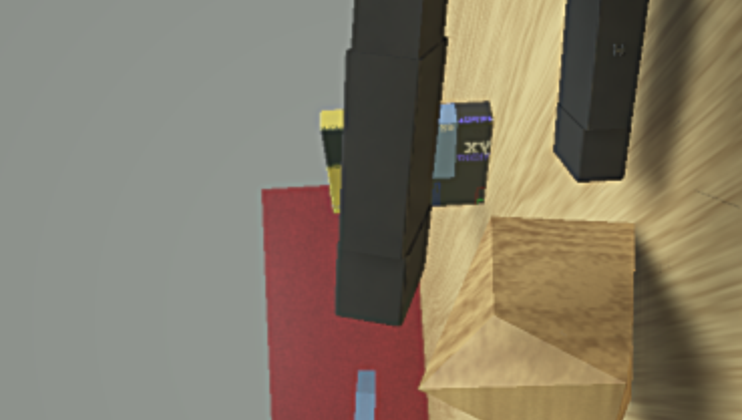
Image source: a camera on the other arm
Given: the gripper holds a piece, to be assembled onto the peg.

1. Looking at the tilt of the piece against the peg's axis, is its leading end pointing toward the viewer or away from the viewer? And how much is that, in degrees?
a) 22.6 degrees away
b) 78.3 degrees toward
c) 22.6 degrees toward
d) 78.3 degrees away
a
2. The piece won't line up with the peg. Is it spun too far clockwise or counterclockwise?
It's spun 12.2° too far clockwise.
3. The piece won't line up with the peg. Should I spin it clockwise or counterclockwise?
Spin it 12.2° counterclockwise.
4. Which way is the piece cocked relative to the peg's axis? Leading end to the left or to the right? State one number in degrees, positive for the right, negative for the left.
-1.2
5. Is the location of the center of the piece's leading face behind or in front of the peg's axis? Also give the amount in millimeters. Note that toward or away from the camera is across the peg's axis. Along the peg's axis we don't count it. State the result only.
15.1 mm behind
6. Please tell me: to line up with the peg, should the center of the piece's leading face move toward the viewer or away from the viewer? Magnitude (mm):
15.1 mm toward
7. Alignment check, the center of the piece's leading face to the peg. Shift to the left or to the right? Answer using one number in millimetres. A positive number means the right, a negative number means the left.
-1.9
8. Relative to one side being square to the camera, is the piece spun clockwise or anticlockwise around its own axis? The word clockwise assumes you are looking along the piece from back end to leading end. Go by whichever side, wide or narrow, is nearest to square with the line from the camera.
clockwise
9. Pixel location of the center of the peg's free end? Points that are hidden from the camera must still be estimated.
(366, 381)
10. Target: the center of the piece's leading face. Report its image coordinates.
(383, 290)
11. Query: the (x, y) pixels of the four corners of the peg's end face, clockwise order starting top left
(358, 370), (375, 370), (375, 393), (356, 392)
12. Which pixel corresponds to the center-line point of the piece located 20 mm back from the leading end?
(392, 174)
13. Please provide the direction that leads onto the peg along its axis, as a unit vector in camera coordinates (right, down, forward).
[-0.05, 0.99, 0.14]
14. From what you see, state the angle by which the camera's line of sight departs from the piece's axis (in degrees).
61.8
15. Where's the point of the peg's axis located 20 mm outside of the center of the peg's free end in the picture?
(372, 244)
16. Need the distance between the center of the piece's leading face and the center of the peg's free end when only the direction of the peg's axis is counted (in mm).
12.1
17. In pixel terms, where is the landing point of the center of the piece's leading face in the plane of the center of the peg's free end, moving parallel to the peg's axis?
(379, 360)
